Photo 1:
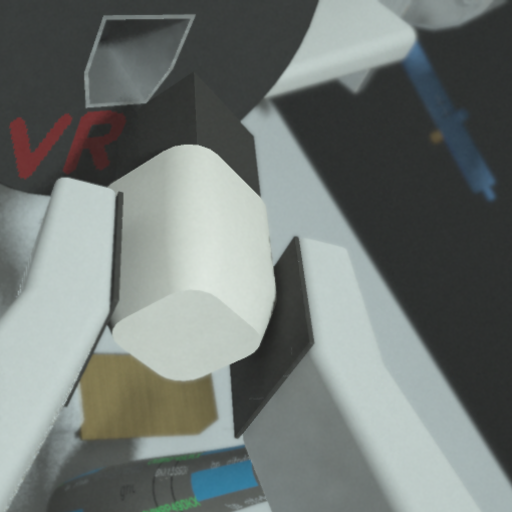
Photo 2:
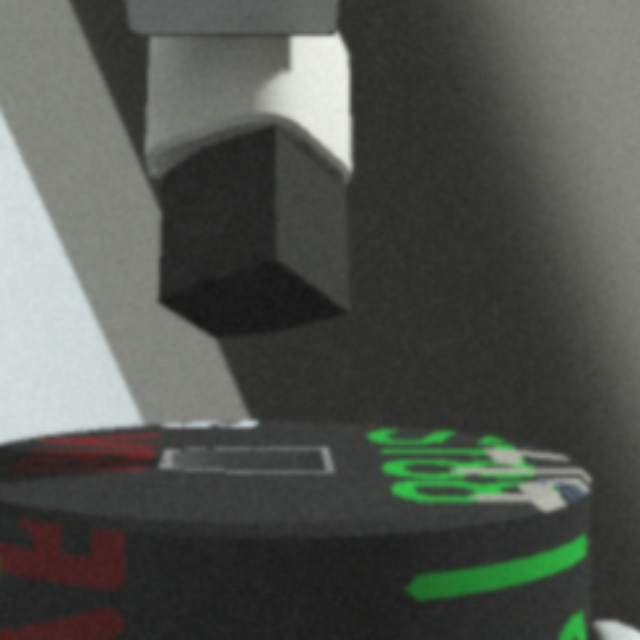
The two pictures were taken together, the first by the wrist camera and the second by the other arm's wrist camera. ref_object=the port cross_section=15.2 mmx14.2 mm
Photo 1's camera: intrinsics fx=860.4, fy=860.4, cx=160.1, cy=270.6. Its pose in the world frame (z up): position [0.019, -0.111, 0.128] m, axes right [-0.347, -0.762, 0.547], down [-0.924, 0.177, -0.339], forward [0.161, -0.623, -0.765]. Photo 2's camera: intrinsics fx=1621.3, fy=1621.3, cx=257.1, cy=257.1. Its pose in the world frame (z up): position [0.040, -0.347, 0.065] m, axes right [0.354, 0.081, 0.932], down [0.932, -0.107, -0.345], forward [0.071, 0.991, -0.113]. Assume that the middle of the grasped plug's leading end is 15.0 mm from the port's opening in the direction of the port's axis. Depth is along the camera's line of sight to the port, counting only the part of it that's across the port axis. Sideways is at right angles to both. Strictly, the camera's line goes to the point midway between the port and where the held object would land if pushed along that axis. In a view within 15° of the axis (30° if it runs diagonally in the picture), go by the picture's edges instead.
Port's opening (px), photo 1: (133, 62)
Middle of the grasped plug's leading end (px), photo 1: (181, 131)
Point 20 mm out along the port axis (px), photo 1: (198, 157)
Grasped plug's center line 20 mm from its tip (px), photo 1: (184, 235)
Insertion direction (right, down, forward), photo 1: [-0.46, -0.76, 0.47]
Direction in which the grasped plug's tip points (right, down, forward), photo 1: [0.00, -0.75, 0.67]
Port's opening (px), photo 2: (246, 459)
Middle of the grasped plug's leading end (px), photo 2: (248, 306)
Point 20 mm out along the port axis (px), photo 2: (247, 255)
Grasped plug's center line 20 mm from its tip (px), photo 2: (249, 130)
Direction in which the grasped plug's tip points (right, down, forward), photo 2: [0.00, 0.89, -0.46]
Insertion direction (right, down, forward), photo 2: [0.00, 1.00, 0.03]
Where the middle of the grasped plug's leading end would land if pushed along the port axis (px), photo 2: (248, 459)
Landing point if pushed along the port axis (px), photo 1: (133, 61)
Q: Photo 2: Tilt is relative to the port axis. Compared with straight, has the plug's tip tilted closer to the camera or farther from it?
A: Closer to the camera.
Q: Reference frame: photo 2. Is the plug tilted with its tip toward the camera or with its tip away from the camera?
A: It's tilted 29° with its tip toward the camera.
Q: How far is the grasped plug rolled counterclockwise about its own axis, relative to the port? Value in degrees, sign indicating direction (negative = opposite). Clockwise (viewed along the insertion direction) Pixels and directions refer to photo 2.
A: -32
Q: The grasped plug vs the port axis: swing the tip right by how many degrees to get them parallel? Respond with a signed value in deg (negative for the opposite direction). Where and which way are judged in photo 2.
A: 0
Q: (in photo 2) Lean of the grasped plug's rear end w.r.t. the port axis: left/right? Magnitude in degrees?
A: 0 degrees
